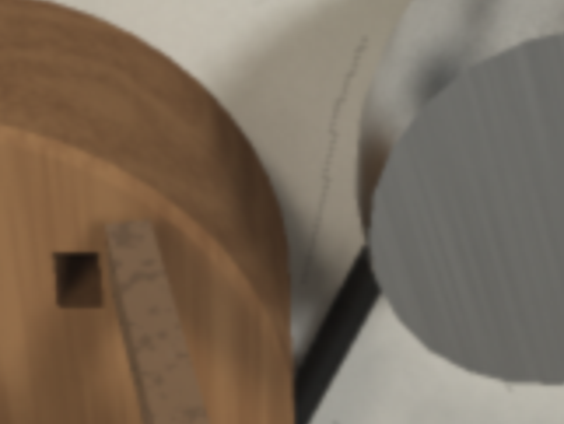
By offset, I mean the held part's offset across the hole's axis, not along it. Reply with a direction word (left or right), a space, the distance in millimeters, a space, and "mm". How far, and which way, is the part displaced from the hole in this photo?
right 5 mm

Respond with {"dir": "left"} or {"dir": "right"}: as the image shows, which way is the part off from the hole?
{"dir": "right"}

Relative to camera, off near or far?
Near

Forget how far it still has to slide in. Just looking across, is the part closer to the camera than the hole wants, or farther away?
closer

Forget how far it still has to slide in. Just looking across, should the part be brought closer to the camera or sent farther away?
farther away

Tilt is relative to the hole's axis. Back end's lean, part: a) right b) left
a

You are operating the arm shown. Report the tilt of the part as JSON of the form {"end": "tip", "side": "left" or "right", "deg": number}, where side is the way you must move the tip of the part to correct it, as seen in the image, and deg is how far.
{"end": "tip", "side": "right", "deg": 12.4}
